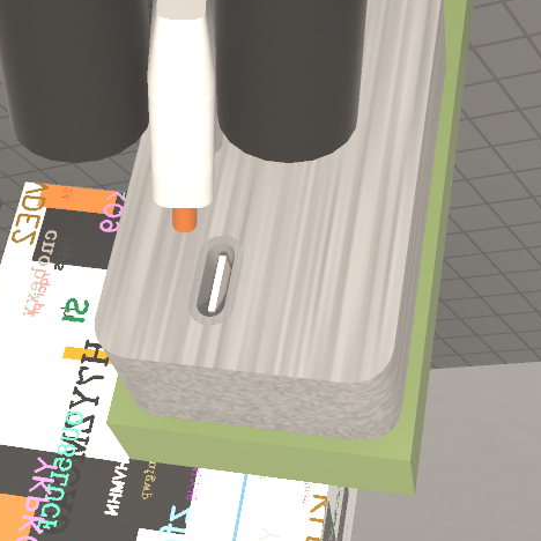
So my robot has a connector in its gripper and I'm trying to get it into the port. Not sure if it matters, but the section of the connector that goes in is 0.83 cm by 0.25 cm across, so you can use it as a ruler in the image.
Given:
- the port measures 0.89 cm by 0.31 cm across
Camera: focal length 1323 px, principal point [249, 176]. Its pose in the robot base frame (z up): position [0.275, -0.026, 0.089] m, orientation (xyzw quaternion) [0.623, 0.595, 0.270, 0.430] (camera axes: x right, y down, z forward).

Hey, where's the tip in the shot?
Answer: [185, 204]
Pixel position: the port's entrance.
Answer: [216, 279]
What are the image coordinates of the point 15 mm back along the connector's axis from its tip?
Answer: [184, 99]
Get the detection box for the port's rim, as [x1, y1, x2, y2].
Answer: [196, 243, 234, 316]
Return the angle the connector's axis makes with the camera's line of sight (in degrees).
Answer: 42
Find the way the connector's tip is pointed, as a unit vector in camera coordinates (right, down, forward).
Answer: [-0.03, 0.69, 0.73]
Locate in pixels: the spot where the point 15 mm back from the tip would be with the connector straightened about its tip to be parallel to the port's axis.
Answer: [155, 126]
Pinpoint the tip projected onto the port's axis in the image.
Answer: [200, 238]
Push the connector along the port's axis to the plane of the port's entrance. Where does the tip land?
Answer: [201, 246]
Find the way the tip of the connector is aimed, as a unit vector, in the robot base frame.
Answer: [0.96, -0.13, 0.24]
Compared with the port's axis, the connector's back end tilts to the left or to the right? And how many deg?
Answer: 13 degrees right
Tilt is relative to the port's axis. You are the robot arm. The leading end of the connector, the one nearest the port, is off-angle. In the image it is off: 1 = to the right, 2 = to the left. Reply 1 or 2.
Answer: 2
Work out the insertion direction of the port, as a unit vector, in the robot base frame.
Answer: [1.00, 0.00, 0.00]
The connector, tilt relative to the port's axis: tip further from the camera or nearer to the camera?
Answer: Nearer
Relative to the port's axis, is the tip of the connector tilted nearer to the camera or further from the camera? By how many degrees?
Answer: 9 degrees nearer
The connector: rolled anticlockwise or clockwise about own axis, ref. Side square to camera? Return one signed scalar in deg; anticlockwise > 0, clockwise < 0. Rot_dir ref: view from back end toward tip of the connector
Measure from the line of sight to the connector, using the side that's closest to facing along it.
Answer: -2
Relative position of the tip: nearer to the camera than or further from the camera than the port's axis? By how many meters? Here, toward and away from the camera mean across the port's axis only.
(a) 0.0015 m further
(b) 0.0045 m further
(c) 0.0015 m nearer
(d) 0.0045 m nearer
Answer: b
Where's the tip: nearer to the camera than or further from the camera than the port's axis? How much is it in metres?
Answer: 0.0045 m further
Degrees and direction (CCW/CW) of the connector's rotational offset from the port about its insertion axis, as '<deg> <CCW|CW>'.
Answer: 11 CCW
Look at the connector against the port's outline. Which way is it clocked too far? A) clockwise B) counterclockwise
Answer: B
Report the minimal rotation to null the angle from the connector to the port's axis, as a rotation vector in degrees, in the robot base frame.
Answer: [0, 14, 7]
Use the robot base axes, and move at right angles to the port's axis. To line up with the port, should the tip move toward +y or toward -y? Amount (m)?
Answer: 0.0024 m +y
